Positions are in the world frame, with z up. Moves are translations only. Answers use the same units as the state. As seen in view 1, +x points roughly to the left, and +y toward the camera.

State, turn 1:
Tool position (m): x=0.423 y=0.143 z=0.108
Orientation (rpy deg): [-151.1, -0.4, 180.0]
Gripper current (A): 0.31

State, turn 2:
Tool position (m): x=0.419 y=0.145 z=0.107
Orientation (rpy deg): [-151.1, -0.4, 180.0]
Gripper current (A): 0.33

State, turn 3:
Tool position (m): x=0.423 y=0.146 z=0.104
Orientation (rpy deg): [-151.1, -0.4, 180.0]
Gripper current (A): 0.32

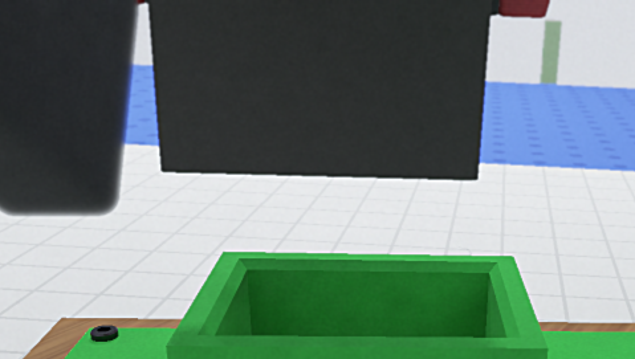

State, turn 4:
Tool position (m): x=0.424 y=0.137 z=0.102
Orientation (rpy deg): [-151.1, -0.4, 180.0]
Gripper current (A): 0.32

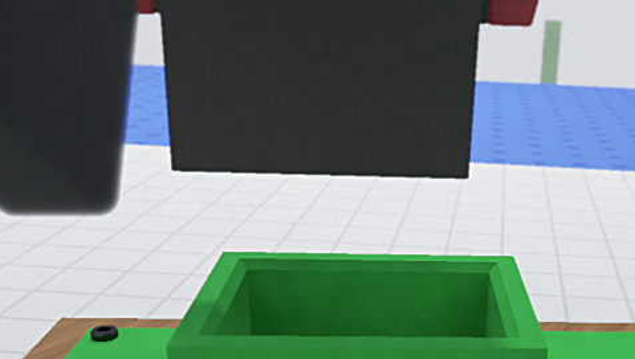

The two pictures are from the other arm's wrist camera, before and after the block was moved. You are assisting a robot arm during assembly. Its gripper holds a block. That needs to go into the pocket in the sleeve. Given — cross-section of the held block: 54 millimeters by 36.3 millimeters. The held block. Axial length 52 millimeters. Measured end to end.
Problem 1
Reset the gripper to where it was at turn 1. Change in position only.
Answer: x=-0.001 y=0.006 z=0.006
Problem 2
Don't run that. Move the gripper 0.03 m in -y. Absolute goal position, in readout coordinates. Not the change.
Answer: x=0.424 y=0.107 z=0.102
